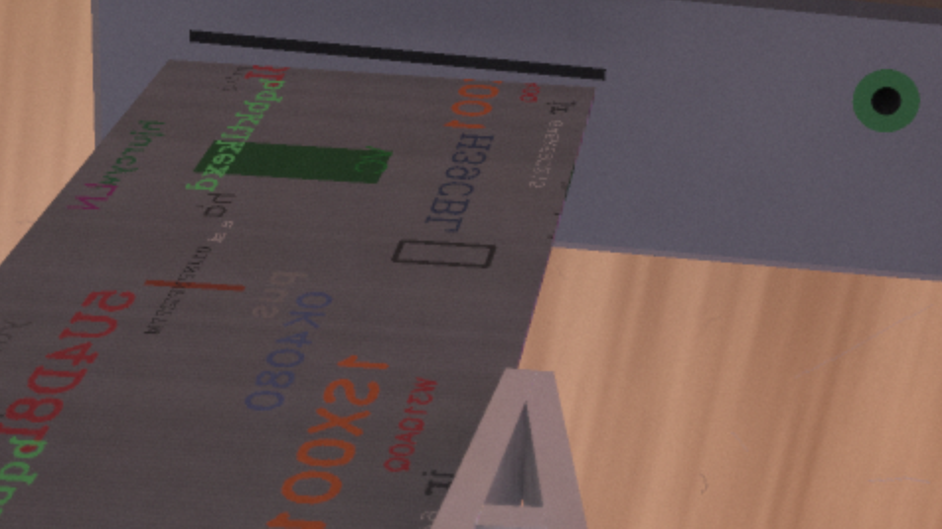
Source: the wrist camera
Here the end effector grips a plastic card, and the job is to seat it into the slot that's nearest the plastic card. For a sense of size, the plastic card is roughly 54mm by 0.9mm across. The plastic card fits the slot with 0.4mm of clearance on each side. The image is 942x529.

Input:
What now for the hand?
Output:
Tilt the plastic card's tail end 9° up in the image, pivoting on its leading end. Then guide it straight in.
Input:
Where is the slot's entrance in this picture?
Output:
(398, 55)
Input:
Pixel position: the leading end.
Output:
(383, 75)
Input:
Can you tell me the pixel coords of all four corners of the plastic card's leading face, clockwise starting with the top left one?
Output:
(180, 59), (585, 85), (584, 92), (181, 65)
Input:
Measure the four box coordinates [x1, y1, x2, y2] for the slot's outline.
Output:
[194, 30, 600, 80]
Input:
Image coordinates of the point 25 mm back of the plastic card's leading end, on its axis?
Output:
(326, 179)
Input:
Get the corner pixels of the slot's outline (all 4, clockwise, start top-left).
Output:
(194, 30), (600, 68), (600, 80), (194, 42)
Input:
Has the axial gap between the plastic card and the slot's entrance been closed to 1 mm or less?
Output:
no
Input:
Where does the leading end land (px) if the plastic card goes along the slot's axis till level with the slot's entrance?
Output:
(399, 55)
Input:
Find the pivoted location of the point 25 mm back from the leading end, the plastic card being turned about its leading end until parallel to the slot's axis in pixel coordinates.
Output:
(327, 148)
